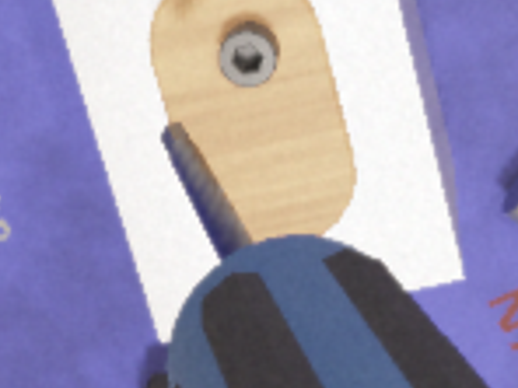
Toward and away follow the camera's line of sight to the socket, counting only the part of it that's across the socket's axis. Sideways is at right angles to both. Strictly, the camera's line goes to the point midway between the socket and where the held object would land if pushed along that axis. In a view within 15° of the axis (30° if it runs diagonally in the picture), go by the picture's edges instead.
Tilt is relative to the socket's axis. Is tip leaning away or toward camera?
away
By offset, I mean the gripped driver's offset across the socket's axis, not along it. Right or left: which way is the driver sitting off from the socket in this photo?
left
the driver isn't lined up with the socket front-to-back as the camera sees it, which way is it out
back, away from the camera
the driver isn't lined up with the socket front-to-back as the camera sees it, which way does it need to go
forward, toward the camera
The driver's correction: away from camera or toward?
Toward the camera.
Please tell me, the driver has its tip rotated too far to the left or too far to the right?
Too far to the left.
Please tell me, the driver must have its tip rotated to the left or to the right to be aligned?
To the right.
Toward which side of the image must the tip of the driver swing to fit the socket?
Right
